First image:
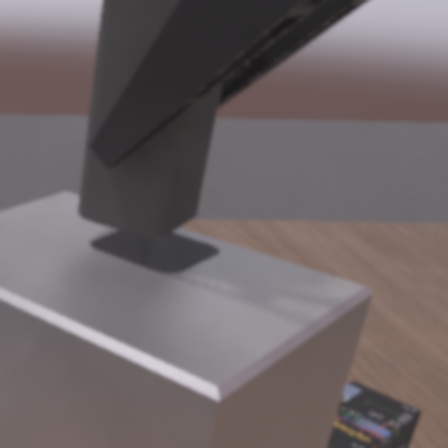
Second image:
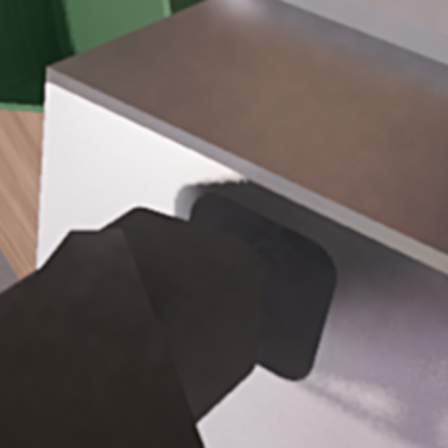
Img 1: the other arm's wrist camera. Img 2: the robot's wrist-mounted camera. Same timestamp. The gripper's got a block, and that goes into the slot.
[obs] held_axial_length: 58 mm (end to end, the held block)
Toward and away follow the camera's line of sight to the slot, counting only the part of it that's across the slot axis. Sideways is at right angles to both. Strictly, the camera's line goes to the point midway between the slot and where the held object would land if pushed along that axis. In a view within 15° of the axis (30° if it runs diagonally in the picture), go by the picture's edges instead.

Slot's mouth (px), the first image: (154, 247)
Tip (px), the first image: (136, 216)
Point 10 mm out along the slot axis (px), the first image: (160, 211)
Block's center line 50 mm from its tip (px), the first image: (167, 16)
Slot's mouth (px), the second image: (251, 289)
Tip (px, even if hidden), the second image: (193, 290)
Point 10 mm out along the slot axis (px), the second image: (215, 317)
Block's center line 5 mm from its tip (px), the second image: (174, 304)
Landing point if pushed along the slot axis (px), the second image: (217, 272)
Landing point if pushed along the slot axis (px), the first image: (133, 240)
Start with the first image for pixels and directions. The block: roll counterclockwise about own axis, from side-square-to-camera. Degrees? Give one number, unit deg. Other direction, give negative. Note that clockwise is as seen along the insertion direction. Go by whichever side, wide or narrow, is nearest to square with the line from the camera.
-23.3
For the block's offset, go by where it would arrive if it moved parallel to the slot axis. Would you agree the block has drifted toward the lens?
No
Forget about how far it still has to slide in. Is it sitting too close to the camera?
No
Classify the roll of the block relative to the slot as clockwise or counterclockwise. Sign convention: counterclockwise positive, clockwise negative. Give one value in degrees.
8.5
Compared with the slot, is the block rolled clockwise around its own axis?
No
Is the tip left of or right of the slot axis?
Left
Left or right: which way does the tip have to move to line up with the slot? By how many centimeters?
Right, 0.57 cm
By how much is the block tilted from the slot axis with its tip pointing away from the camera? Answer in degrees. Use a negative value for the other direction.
1.5
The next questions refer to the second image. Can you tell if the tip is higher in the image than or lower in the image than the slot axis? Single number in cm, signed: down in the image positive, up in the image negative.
-0.53
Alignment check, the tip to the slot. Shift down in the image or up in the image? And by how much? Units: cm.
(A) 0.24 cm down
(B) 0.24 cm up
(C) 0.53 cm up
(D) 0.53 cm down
D
